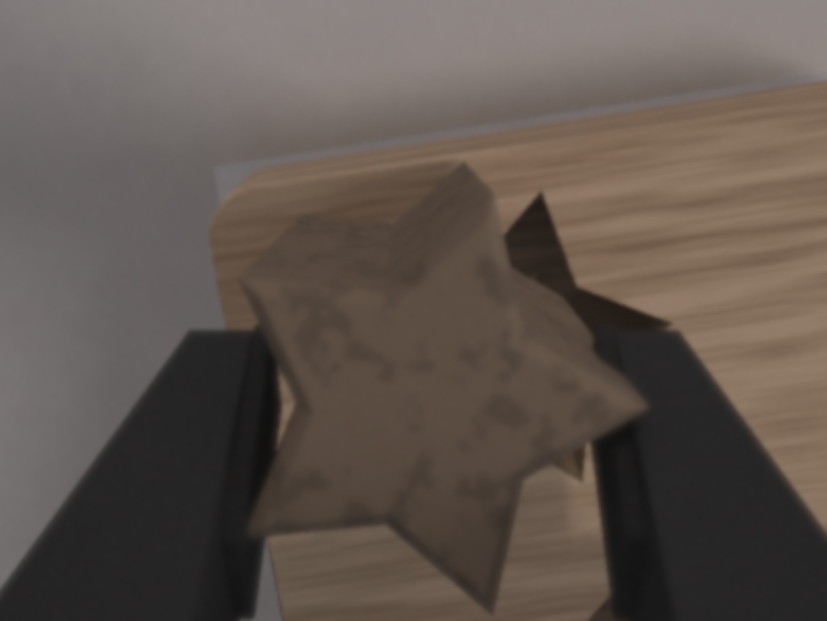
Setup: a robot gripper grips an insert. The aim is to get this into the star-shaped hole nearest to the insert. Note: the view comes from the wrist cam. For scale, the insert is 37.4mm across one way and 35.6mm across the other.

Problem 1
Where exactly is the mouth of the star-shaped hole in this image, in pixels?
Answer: (513, 347)
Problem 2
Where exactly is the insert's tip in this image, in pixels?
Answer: (419, 296)
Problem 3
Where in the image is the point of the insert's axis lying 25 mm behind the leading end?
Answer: (420, 327)
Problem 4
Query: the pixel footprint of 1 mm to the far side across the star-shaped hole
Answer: 6.8
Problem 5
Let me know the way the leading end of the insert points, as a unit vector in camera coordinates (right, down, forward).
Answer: [-0.02, -0.10, 1.00]
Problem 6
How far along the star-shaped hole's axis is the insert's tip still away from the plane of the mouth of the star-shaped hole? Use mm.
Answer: 1.8 mm
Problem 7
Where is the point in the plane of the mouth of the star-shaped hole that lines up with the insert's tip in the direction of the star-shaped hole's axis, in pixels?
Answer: (419, 293)
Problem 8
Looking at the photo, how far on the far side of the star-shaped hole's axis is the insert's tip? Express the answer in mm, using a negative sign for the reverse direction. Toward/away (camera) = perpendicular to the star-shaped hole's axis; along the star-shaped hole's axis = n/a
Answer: -9.4
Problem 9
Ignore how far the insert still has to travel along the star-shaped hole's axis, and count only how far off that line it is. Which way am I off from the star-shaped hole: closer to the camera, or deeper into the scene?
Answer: Closer to the camera.
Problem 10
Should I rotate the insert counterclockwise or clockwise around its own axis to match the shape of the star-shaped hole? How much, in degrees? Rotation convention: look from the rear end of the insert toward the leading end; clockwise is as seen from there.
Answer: 9° counterclockwise
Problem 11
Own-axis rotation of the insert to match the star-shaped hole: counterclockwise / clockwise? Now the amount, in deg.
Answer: 9° counterclockwise
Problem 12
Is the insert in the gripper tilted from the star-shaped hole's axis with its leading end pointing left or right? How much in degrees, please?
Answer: 1° left
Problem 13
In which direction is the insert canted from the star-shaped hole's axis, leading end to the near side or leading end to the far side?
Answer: far side
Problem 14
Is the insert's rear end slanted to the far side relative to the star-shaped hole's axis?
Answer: no
